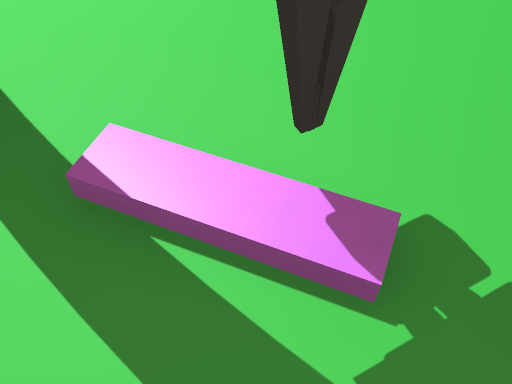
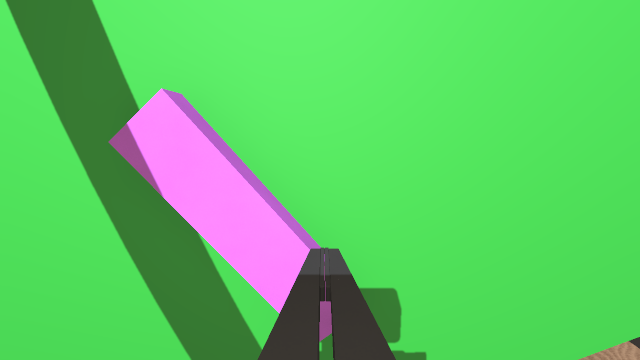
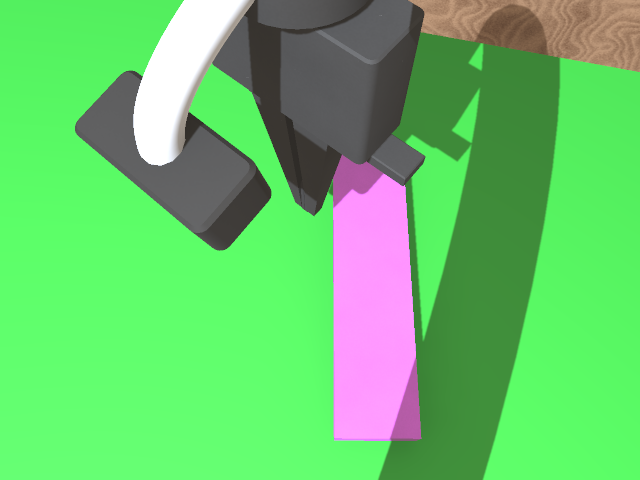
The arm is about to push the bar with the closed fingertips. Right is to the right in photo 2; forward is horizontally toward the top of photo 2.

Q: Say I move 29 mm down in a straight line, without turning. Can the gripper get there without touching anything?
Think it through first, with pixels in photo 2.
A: Path of the gripper's tip: (324, 253) to (324, 229)
Height above the table: 46 mm to 17 mm
Nothing is in the way.
Answer: Yes
